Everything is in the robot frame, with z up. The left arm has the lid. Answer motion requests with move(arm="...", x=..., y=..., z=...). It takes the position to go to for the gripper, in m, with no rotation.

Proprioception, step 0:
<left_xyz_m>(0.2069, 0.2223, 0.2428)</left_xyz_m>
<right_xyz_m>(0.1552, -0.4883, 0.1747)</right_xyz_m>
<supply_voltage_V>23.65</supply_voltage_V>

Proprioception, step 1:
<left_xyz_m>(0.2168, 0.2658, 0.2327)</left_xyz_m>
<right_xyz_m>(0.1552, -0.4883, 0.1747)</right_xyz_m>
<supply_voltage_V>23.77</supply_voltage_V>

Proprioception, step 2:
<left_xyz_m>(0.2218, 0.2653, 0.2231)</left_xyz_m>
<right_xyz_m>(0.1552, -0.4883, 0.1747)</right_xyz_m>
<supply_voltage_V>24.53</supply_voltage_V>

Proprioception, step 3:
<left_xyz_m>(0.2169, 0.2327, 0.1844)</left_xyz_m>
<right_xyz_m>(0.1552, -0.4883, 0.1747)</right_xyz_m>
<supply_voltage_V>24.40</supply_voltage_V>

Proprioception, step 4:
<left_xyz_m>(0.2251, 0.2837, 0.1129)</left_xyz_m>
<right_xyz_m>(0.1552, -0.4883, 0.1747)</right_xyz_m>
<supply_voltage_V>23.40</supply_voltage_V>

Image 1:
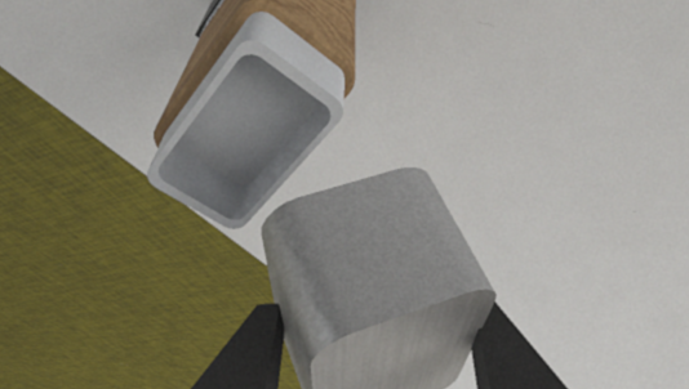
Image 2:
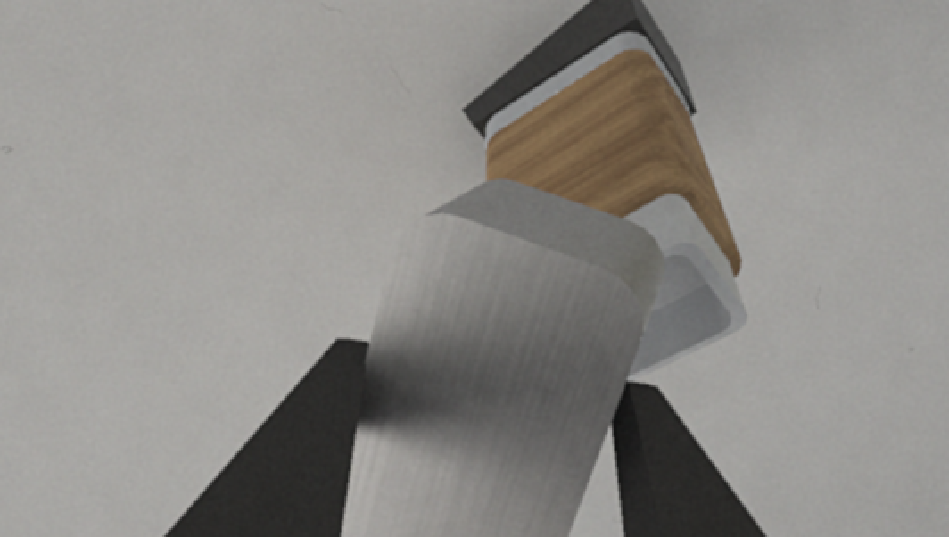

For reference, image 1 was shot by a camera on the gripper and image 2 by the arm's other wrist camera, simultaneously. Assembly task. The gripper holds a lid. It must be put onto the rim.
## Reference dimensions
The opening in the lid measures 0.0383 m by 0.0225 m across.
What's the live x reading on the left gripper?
0.2251
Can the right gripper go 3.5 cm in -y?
move(arm="right", x=0.1552, y=-0.5233, z=0.1747)
